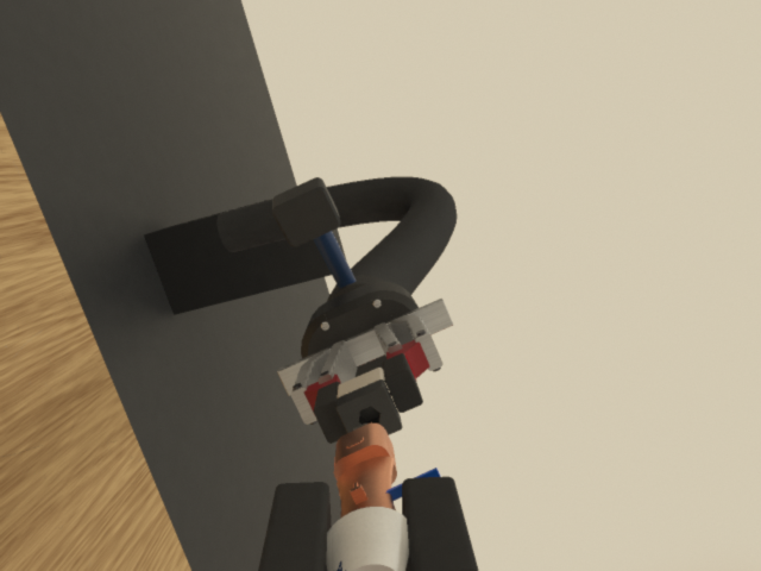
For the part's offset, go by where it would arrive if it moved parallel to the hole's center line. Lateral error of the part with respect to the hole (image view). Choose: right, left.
Left

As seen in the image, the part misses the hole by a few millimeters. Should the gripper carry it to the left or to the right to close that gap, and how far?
To the right, 1.9 mm

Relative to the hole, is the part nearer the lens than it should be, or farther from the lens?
Nearer
